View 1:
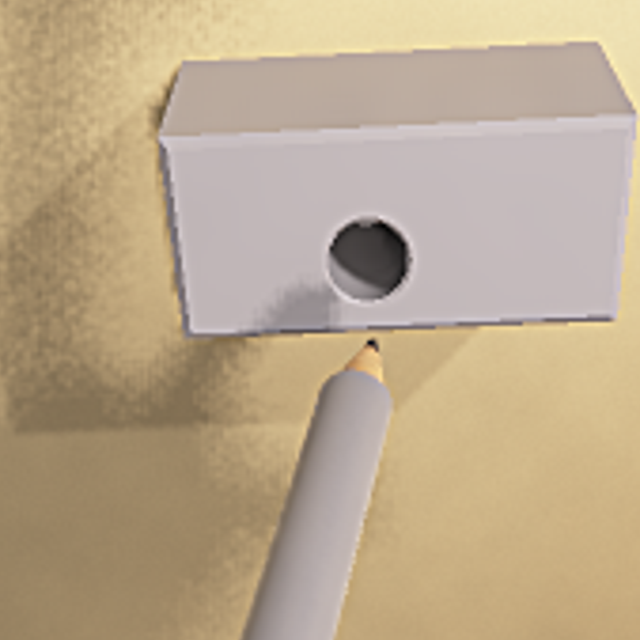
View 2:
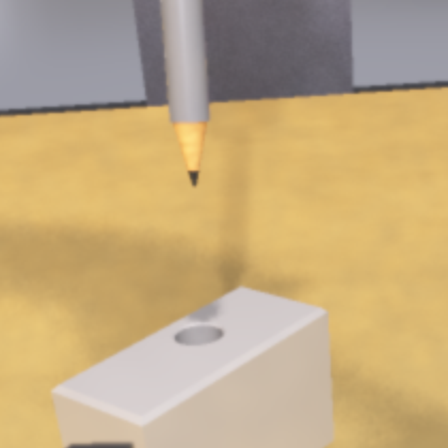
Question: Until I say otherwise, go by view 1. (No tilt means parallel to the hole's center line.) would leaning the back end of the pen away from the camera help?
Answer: no
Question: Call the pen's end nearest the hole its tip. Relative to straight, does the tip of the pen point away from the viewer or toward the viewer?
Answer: toward
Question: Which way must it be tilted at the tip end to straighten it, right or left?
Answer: left
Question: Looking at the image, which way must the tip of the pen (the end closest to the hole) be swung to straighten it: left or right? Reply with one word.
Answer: left
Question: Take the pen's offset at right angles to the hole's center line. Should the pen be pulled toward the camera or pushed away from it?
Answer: pushed
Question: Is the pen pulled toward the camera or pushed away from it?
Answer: pulled
